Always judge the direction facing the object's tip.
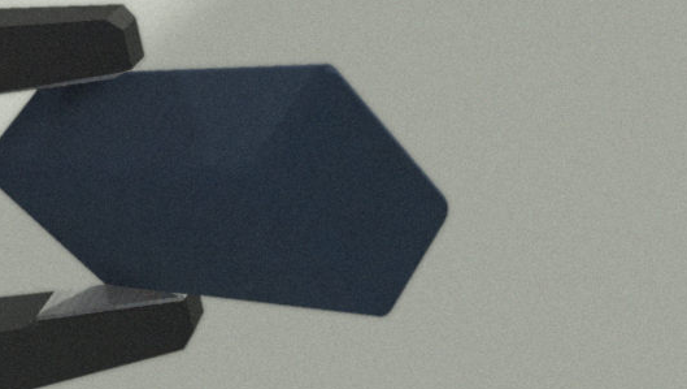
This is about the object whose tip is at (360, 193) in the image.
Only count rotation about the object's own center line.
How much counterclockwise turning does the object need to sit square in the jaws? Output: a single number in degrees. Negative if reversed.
-31.0
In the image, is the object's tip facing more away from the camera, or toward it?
toward
